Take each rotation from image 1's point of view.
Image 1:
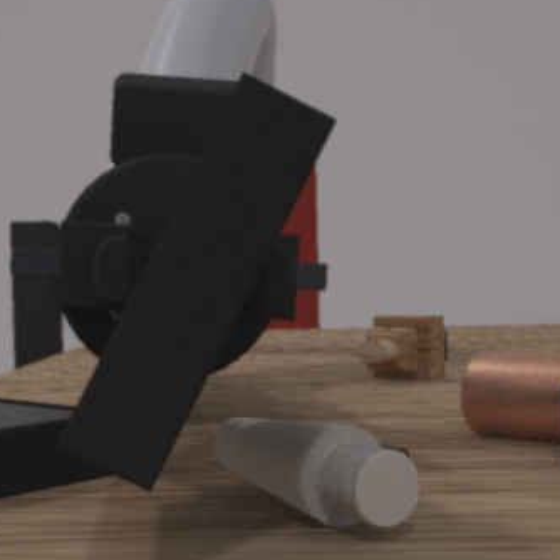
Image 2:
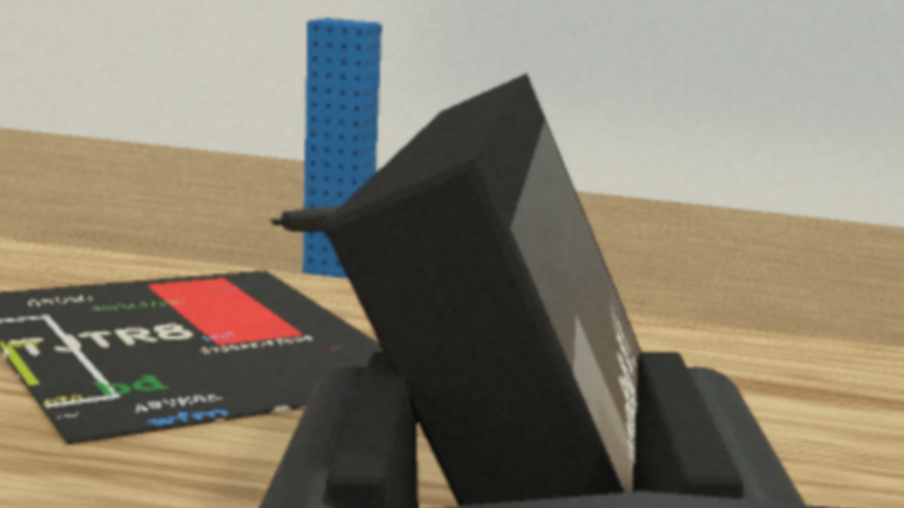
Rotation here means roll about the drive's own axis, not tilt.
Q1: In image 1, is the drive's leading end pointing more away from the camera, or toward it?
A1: toward
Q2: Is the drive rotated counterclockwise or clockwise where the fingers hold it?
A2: clockwise
